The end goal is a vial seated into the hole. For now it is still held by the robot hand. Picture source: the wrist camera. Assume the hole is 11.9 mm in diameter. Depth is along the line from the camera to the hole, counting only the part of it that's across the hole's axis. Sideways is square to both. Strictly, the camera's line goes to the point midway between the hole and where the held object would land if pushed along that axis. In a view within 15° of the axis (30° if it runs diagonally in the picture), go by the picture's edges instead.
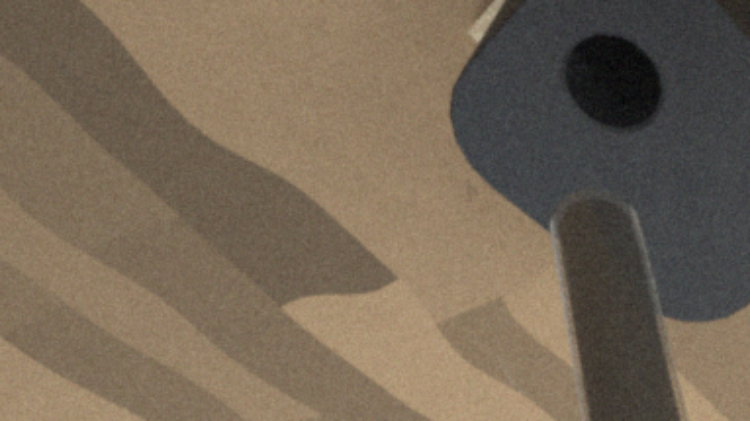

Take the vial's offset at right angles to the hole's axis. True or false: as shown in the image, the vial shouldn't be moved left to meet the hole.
False

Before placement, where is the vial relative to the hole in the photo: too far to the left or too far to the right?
It's too far to the right.

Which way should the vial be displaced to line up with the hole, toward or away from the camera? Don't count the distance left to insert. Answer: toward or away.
toward

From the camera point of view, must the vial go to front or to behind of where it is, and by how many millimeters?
To front, 4.3 mm

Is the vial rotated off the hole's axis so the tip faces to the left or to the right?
left

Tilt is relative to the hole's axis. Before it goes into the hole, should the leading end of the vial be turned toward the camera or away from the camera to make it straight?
away

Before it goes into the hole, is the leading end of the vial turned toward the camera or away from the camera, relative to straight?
toward

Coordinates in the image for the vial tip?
(594, 221)

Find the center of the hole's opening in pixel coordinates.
(613, 84)

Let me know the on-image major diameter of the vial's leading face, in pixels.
80

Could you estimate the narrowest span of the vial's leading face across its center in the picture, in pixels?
63

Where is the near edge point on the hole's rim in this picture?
(625, 40)

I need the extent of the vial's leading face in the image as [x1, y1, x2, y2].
[553, 189, 634, 252]

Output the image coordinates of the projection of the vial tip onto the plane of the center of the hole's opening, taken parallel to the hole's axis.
(620, 121)
